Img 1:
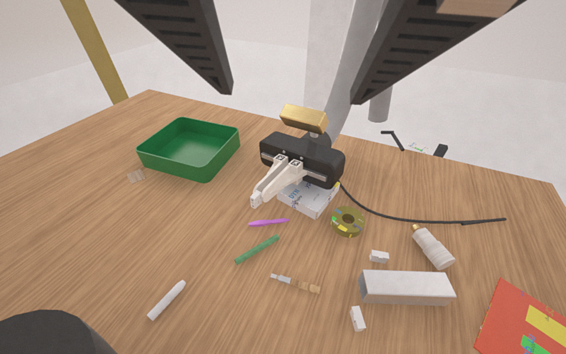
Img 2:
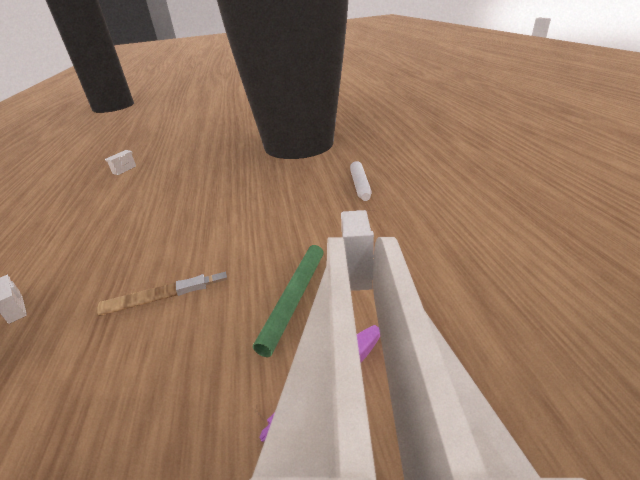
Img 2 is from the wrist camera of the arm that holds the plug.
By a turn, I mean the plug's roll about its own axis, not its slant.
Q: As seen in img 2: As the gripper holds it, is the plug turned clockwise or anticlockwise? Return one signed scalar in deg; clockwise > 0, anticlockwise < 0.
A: -4.3
